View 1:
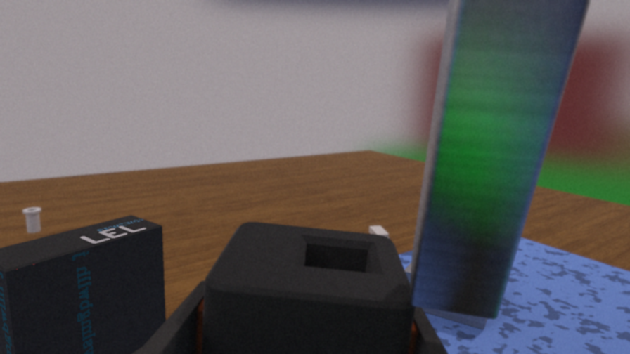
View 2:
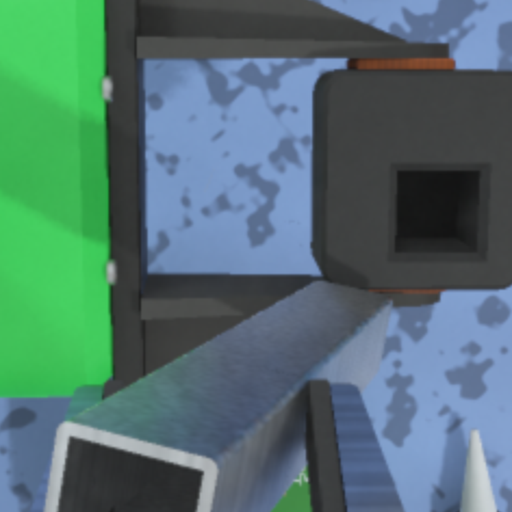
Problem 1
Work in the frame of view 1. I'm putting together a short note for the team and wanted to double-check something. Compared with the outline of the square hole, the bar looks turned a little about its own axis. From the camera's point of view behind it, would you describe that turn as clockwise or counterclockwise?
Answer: Clockwise

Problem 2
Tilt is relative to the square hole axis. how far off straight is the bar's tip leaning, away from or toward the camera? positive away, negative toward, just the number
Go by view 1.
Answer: +17°

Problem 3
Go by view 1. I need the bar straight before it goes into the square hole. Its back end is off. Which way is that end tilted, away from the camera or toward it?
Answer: Toward the camera.

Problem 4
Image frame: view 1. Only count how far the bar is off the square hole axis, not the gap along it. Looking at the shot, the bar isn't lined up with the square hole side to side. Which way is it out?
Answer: Right

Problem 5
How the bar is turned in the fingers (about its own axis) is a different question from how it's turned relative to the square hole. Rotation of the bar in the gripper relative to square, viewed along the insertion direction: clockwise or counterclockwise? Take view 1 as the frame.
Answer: Clockwise

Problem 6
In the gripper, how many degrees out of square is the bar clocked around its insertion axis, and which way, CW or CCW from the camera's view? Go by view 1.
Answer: 11° CW

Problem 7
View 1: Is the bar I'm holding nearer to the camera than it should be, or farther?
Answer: It's nearer than it should be.

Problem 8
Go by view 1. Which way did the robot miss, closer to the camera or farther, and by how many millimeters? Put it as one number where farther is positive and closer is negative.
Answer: -13.0 mm
